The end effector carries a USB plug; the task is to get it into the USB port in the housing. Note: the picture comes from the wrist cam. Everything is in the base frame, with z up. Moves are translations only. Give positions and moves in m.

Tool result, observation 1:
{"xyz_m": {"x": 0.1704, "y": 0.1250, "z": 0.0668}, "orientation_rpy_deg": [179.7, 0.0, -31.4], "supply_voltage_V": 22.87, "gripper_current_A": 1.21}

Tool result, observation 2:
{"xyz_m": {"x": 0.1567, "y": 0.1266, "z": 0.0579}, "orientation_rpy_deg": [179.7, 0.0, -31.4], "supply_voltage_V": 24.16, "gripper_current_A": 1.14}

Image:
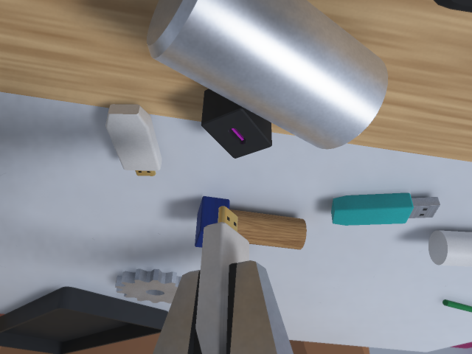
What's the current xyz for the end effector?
{"x": 0.1567, "y": 0.1266, "z": 0.0579}
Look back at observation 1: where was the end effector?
{"x": 0.1704, "y": 0.1250, "z": 0.0668}
